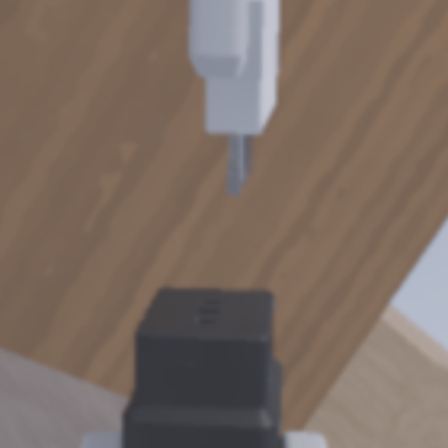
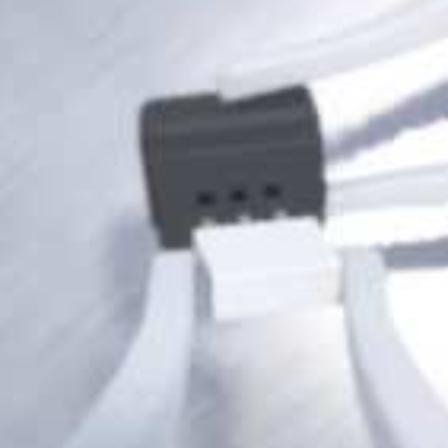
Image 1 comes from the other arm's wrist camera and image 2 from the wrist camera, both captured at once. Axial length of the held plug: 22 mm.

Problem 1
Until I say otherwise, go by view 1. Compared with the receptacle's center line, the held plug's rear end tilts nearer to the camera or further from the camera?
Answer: Nearer
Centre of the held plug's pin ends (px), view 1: (240, 182)
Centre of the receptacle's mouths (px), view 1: (209, 309)
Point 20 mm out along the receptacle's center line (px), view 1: (212, 144)
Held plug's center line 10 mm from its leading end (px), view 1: (242, 97)
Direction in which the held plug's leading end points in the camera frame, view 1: [-0.01, 0.88, 0.47]
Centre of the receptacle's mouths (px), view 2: (239, 197)
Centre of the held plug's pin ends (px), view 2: (243, 220)
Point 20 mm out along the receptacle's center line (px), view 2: (248, 256)
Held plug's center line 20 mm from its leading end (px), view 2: (275, 285)
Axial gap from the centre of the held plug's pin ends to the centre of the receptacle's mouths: 0.0156 m
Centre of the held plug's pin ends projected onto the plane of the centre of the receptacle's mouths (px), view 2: (236, 176)
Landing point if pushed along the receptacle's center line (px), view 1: (237, 310)
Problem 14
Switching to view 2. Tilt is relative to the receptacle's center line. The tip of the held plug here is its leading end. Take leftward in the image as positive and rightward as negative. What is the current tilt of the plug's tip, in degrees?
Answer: 7.8°
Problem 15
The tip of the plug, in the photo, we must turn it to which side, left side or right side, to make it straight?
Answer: right
